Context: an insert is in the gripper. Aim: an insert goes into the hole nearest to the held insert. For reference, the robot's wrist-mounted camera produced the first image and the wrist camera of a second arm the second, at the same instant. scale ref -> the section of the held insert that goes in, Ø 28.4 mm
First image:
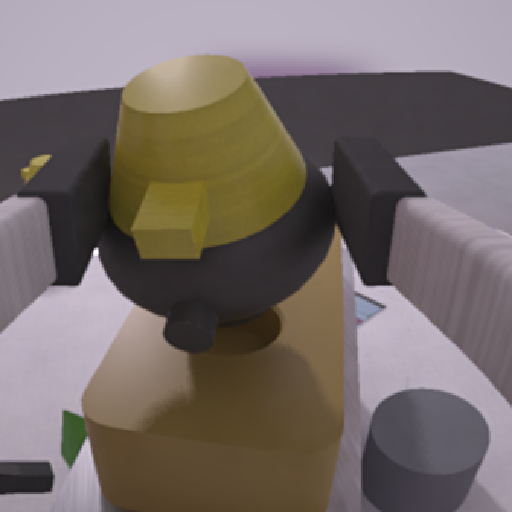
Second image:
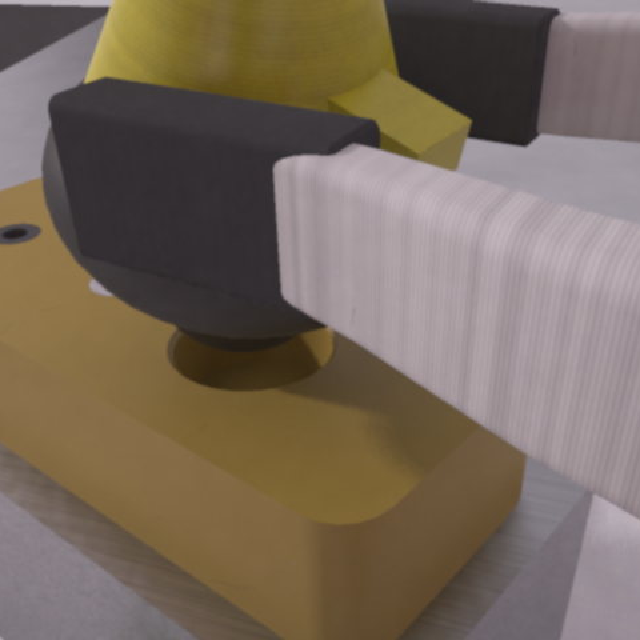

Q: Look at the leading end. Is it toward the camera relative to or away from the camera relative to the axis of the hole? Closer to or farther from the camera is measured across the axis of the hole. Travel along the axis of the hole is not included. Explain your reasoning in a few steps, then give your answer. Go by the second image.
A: The second image: leading end at [239, 294], hole at [253, 342]
The first image: leading end at [229, 288], hole at [229, 320]
Let g be the gap along the axis, d the offset away from the second image's camera, and s the offset to the right in the second image
s ≈ -1.6 mm
In the second image it looks 8.5 mm out along the axis: 0.85 g + 0.53 d = 8.5
In the first image it looks 0.1 mm across the axis (right is positive): 0.79 d + 0.62 s = 0.1
Solving: g = 9.1 mm, d = 1.4 mm
Answer: Away

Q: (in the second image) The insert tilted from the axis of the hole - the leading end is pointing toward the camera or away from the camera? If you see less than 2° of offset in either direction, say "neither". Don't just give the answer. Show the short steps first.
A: If it were straight, the insert would be seen about 62° from end-on
It's seen about 45° from end-on
Its upper end leans 62 - 45 = 17° toward the camera, so its leading end points away from the camera
Answer: Away
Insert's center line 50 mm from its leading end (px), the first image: [194, 127]
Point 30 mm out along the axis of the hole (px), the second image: [238, 181]
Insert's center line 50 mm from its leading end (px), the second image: [255, 12]
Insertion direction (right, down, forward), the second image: [0.00, 0.81, 0.59]
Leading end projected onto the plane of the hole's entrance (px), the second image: [244, 338]
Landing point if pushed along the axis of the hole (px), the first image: [229, 316]

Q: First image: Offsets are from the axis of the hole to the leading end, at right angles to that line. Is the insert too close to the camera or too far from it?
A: Too far

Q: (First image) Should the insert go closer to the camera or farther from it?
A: Closer
